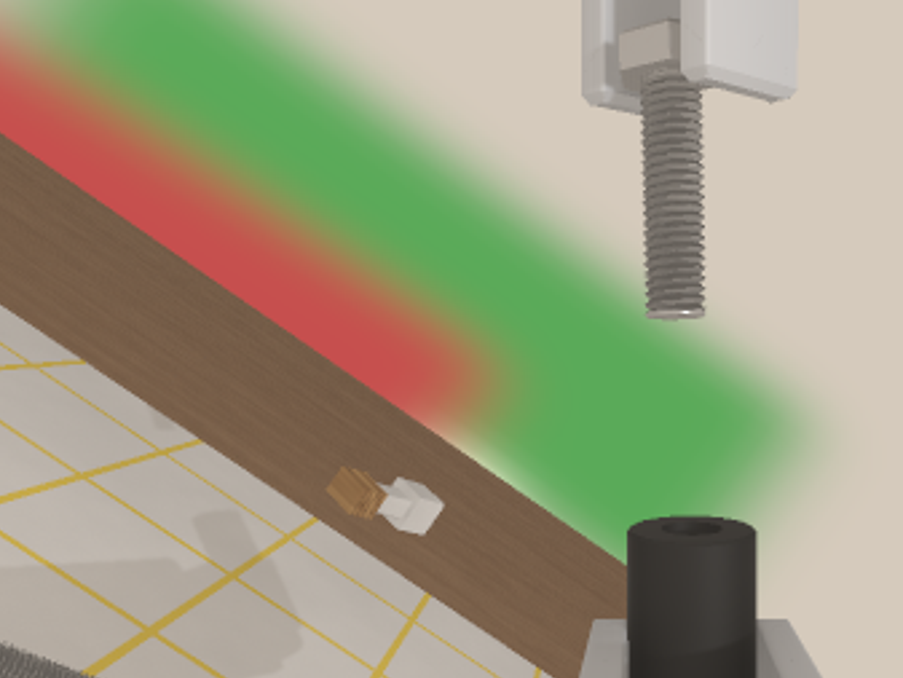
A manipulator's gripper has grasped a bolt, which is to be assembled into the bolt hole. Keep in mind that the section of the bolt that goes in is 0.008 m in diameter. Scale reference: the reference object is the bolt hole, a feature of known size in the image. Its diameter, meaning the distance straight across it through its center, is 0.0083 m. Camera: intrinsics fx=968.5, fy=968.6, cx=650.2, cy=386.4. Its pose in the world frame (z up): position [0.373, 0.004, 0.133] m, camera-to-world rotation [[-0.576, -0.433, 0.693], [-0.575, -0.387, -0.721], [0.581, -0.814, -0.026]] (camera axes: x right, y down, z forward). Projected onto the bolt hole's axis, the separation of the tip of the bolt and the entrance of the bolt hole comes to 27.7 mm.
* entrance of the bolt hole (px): (691, 528)
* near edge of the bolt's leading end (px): (675, 314)
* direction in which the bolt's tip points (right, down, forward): [0.02, 1.00, -0.02]
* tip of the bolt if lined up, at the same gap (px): (691, 316)
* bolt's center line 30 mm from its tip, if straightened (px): (675, 74)
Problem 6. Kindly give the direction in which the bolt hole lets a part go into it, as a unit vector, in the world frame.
[-0.39, -0.44, -0.81]
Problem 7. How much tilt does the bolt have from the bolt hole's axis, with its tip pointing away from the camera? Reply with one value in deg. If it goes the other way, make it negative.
-5.3
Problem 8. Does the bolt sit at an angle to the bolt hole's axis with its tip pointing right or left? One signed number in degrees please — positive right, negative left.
1.0
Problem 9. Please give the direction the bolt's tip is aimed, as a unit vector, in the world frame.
[-0.46, -0.38, -0.80]
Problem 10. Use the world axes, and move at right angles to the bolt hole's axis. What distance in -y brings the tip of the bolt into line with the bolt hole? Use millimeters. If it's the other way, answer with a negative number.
3
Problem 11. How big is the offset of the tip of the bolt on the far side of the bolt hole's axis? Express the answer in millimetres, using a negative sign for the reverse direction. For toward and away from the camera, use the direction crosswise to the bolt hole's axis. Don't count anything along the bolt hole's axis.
-3
